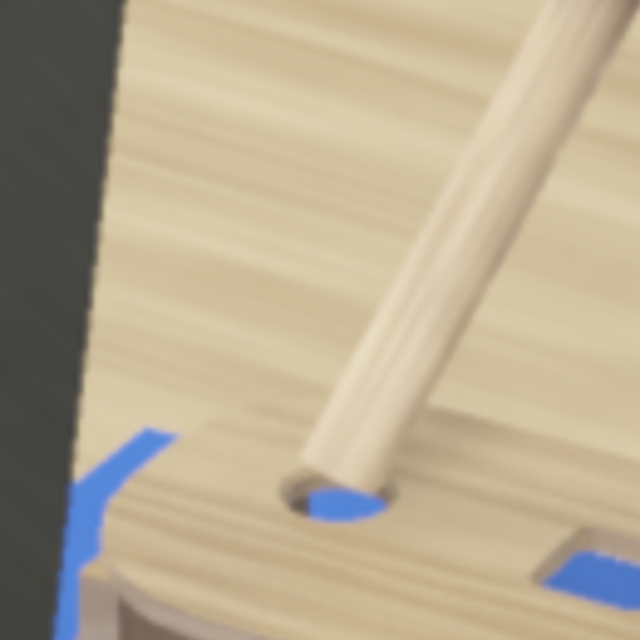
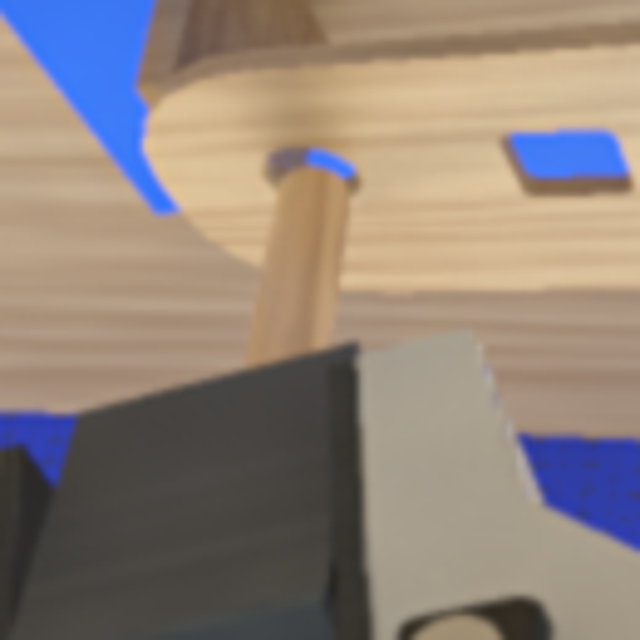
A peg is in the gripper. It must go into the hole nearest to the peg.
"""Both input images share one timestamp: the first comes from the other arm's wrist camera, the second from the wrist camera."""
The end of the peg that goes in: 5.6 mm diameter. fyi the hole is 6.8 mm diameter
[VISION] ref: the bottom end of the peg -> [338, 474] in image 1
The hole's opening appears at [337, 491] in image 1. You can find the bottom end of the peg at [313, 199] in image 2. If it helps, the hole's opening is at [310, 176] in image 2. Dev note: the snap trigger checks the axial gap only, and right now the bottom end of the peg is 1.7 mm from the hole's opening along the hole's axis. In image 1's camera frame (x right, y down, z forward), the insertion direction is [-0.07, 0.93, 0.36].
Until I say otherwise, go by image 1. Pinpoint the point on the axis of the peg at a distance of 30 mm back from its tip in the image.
[560, 64]

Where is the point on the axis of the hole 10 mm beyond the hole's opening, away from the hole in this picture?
[341, 354]

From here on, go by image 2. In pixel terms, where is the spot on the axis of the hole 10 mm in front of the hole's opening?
[286, 294]

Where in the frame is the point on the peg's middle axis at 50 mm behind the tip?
[244, 619]

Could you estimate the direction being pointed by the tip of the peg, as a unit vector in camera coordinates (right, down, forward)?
[0.10, -0.64, 0.77]

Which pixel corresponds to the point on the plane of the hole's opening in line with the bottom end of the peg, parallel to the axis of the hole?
[317, 180]

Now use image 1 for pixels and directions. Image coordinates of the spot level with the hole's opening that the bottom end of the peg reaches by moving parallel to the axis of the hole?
[337, 497]

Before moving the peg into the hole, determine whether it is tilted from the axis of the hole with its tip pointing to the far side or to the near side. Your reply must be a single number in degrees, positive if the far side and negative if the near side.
-20

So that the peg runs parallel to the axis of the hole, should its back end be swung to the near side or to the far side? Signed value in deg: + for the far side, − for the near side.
-20

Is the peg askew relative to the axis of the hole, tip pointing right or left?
left

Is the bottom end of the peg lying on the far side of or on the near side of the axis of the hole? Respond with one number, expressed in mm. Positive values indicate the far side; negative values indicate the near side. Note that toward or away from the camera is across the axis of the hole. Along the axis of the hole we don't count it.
-1

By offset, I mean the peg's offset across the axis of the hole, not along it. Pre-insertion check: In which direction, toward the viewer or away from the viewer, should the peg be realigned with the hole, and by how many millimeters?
Away from the viewer, 1 mm
